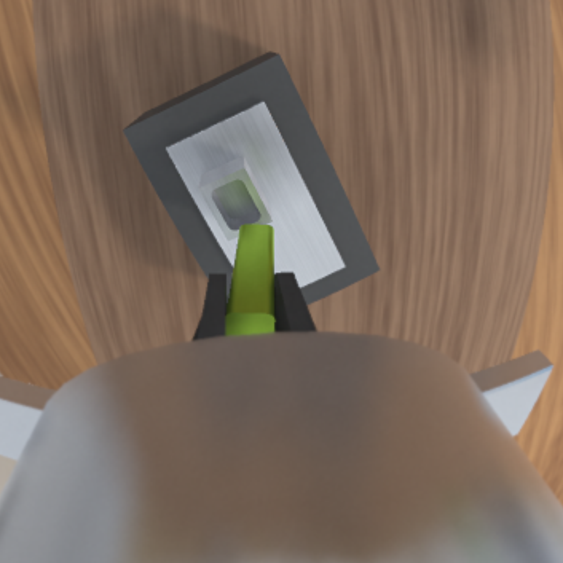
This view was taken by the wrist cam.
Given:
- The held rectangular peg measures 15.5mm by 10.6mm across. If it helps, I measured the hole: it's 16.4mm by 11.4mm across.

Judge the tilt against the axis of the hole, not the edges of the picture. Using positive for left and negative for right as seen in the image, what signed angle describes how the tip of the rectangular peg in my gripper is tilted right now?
-5°
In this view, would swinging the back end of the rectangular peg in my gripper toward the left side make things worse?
Yes
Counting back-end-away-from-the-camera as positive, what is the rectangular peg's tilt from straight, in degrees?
2 degrees
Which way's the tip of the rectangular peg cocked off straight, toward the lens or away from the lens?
Toward
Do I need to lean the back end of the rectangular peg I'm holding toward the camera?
Yes.
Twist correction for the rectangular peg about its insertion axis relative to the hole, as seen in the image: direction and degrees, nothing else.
counterclockwise 26°
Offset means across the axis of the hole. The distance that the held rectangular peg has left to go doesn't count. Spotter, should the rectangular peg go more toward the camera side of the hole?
Yes
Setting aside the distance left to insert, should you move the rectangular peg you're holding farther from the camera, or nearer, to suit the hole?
Nearer
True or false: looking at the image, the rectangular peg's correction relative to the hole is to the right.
False
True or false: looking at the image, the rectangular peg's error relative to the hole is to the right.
True
